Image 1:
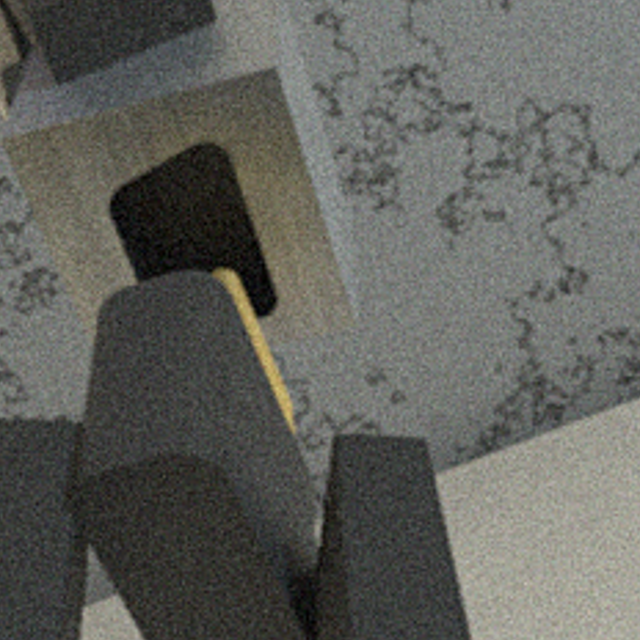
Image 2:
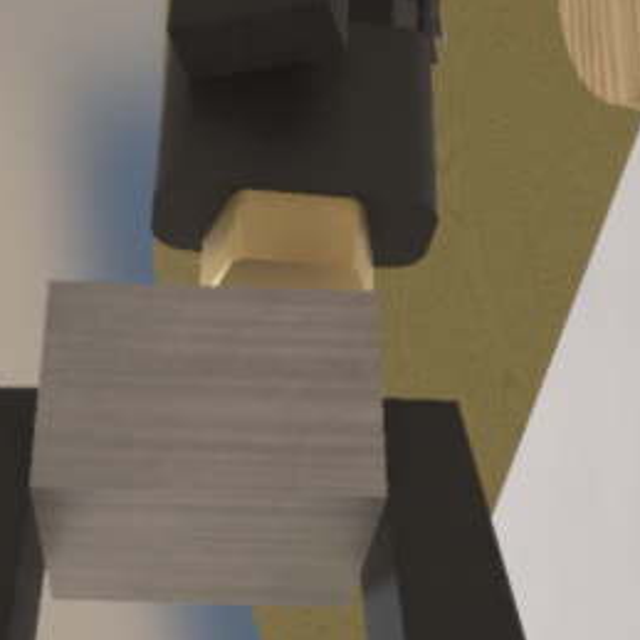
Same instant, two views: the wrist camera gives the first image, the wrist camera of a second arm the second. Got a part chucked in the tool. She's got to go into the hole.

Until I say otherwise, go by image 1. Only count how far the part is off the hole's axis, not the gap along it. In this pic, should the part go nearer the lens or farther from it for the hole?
Nearer
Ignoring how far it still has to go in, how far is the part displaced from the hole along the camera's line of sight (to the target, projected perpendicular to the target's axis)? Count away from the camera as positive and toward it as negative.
+7.5 mm
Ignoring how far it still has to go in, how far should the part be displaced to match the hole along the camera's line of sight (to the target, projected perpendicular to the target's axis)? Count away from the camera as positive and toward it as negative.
-7.5 mm
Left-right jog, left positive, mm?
3.6 mm
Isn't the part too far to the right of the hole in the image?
Yes
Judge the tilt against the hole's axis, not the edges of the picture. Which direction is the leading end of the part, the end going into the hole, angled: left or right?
left
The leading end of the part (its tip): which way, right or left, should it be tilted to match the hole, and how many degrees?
Right, 2°
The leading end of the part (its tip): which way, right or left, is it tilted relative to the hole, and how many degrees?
Left, 2°
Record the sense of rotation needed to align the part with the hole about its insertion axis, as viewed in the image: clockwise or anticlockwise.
clockwise
